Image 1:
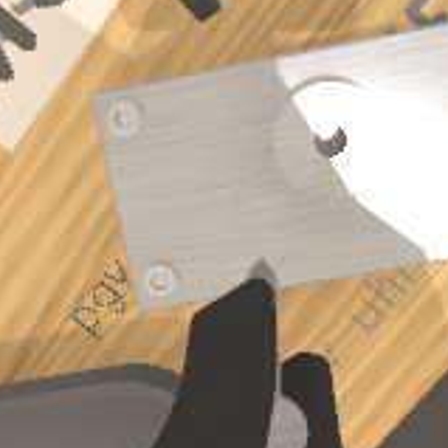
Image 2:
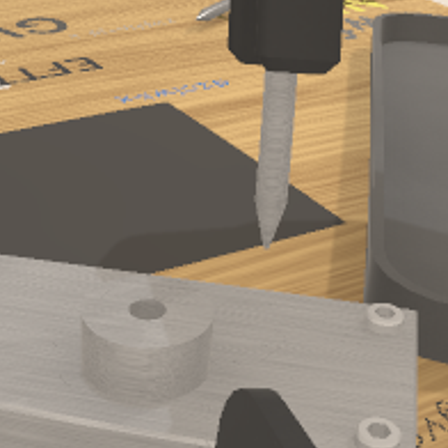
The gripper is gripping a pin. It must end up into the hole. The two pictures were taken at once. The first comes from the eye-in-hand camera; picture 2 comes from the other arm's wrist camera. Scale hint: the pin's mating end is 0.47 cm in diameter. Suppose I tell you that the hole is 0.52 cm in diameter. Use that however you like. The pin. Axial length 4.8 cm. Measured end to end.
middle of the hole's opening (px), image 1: (330, 140)
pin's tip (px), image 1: (261, 260)
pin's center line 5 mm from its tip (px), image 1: (261, 273)
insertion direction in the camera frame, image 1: [0.05, -0.25, 0.97]
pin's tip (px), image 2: (266, 249)
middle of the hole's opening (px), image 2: (147, 309)
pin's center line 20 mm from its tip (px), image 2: (278, 112)
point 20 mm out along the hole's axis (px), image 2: (149, 175)
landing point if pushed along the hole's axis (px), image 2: (264, 263)
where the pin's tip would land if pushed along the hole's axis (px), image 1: (262, 257)

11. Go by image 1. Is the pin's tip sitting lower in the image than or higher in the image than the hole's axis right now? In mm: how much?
lower, 19 mm

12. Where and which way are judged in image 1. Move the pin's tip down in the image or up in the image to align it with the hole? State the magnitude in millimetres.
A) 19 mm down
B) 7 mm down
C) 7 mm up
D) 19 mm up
D

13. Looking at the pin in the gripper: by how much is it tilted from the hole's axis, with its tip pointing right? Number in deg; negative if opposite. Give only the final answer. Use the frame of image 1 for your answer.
-3

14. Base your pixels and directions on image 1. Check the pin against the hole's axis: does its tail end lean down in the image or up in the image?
down

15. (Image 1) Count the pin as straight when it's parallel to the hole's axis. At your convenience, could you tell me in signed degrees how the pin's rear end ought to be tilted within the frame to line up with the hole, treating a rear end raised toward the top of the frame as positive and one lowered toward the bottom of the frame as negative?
+14°

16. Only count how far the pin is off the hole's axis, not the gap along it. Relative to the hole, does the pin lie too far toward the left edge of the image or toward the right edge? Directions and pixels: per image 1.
It lies too far toward the left edge.

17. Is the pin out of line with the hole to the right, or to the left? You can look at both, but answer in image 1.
left

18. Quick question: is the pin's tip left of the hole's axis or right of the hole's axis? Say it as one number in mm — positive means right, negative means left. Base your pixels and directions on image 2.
+16

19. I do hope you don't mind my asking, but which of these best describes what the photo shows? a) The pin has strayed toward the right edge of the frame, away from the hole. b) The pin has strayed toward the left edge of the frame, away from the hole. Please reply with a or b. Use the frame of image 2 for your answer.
a
